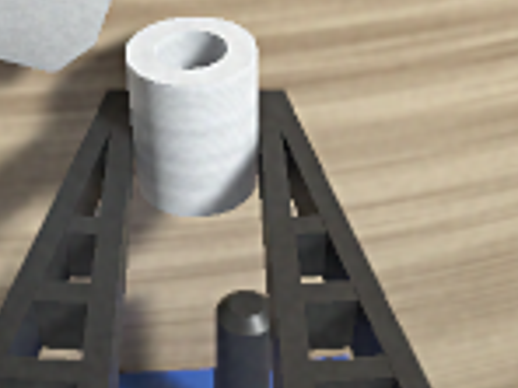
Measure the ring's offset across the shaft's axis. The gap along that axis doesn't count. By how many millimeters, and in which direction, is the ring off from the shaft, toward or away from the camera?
8 mm away from the camera

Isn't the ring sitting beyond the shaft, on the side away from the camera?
Yes

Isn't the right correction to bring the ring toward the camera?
Yes

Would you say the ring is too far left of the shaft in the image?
Yes

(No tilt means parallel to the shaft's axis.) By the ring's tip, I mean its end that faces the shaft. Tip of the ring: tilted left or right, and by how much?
Right by 3°

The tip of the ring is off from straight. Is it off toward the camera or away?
toward
